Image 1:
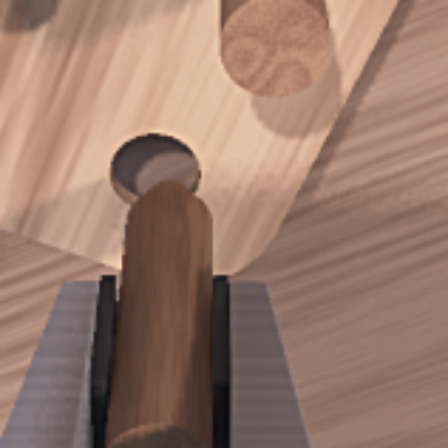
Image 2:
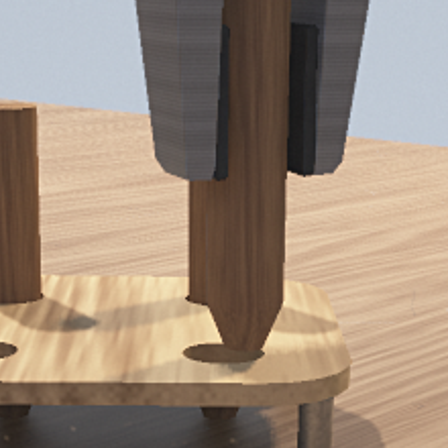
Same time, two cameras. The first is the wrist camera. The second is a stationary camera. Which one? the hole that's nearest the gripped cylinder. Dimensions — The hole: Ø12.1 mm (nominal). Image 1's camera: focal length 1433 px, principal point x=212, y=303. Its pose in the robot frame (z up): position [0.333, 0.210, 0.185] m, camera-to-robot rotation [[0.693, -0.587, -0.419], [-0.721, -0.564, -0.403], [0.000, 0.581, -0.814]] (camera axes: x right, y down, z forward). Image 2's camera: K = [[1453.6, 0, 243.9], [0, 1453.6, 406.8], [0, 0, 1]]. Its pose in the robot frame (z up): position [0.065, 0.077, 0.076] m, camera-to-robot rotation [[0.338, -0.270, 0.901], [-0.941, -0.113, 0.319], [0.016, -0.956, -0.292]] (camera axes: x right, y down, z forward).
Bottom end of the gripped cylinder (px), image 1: x=170, y=197
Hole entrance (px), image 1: x=155, y=173
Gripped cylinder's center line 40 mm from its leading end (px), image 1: x=161, y=387
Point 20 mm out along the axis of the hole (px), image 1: x=149, y=257
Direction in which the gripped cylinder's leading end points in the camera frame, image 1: [0.00, -0.58, 0.81]
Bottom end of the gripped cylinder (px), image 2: x=243, y=346
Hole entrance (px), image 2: x=223, y=352
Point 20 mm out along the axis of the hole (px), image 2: x=224, y=217
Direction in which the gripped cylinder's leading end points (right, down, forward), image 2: [-0.02, 0.96, 0.29]
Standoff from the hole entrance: 1.5 mm
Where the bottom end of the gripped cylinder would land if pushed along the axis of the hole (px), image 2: x=243, y=356
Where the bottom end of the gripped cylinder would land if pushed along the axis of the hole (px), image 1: x=170, y=192
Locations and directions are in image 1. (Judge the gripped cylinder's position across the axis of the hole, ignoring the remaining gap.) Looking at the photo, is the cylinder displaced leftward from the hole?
No
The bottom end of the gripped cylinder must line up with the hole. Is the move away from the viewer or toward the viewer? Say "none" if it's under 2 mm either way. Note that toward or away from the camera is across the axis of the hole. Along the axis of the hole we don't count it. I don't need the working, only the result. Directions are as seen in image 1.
Toward
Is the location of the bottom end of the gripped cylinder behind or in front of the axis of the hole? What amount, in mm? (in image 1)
Behind, 2.6 mm
